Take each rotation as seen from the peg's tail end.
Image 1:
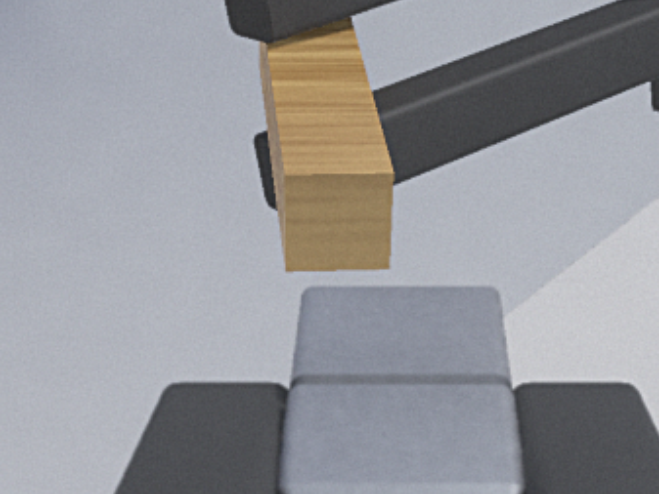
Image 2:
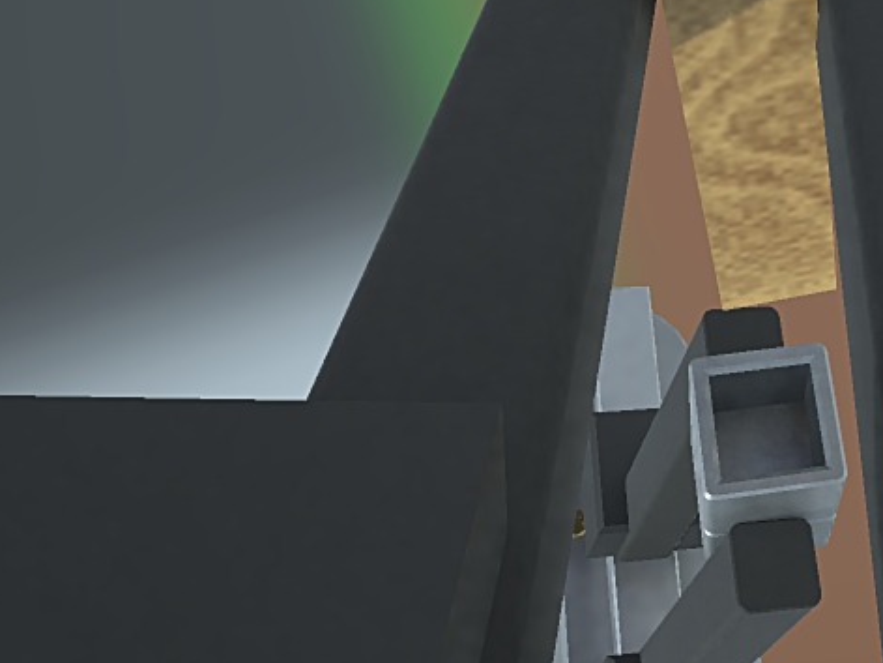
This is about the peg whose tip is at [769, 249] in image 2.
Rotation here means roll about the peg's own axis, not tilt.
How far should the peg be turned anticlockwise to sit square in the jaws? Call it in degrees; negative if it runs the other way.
-10.1

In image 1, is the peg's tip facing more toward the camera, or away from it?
Toward
